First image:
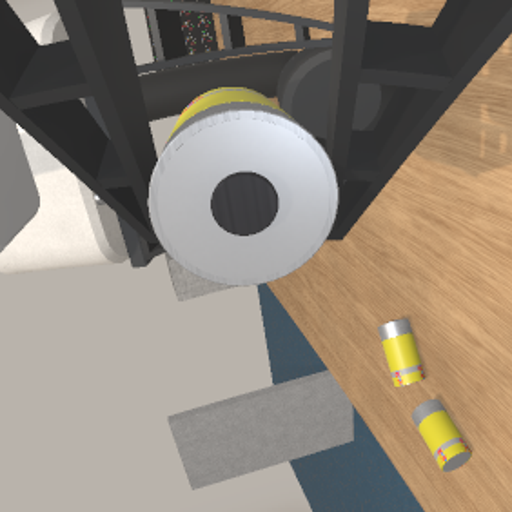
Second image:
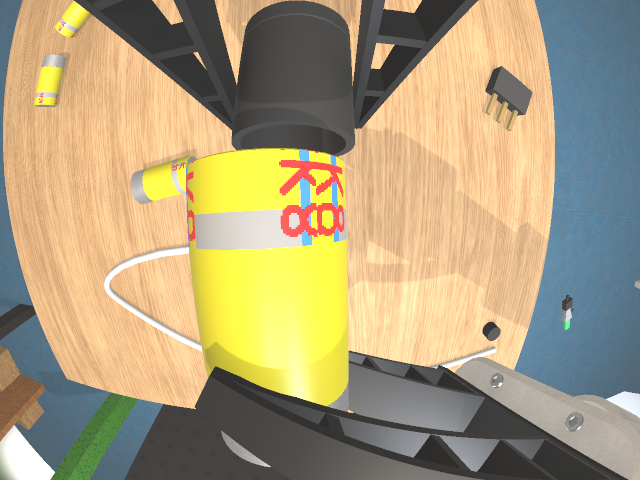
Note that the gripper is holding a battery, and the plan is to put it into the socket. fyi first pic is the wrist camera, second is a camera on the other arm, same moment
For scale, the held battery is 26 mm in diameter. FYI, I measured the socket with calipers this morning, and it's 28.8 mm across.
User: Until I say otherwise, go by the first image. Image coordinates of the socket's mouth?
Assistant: (350, 111)
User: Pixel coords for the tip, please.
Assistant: (231, 142)
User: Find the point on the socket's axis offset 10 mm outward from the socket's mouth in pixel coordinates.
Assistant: (357, 118)
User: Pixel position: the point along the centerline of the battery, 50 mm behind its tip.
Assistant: (244, 202)
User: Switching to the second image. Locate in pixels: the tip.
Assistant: (265, 165)
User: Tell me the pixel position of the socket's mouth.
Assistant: (293, 145)
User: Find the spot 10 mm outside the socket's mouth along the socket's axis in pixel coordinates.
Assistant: (292, 180)
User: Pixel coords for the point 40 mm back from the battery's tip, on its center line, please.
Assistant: (279, 385)
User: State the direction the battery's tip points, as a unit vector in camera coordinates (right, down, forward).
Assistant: [-0.04, -1.00, -0.09]
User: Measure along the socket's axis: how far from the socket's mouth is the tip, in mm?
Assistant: 13.6 mm
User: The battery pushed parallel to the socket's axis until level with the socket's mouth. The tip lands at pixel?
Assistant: (268, 93)
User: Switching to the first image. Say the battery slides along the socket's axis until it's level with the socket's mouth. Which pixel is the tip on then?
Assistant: (234, 130)
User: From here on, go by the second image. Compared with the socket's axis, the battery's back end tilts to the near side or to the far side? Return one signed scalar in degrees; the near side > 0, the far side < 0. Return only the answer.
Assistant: -5
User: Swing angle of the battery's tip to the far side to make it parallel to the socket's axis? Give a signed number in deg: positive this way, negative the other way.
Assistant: 5
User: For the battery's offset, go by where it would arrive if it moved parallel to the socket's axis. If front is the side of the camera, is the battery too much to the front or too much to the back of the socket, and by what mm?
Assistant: Too much to the front, 28.3 mm.
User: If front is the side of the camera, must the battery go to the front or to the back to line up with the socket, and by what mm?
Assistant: To the back, 28.3 mm.
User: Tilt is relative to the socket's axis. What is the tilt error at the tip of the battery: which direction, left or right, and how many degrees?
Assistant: Left, 3°
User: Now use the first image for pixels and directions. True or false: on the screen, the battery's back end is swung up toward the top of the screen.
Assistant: True
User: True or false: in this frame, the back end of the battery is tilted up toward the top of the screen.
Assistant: True
